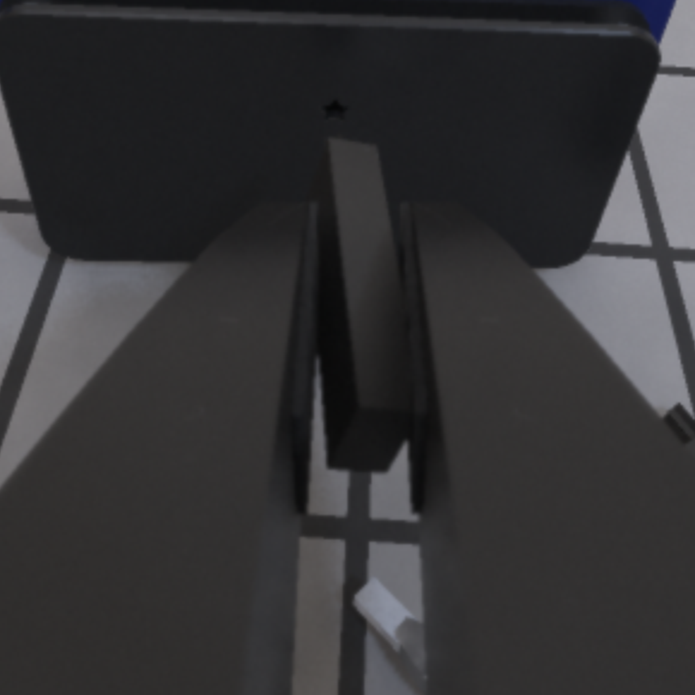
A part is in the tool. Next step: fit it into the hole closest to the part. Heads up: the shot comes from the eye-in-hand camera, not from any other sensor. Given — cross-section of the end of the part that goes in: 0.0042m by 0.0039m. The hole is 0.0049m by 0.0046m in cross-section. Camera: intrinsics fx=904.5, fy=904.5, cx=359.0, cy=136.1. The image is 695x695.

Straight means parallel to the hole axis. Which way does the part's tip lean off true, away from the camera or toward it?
Away
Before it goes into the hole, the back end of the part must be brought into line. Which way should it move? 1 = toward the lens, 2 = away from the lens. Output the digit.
2
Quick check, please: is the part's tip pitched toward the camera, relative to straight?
No
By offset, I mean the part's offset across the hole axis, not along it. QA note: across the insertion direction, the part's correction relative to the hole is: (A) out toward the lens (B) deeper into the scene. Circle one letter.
B
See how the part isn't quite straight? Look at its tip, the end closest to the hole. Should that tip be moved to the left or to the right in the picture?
Right
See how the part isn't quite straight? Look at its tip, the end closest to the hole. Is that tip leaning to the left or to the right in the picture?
Left
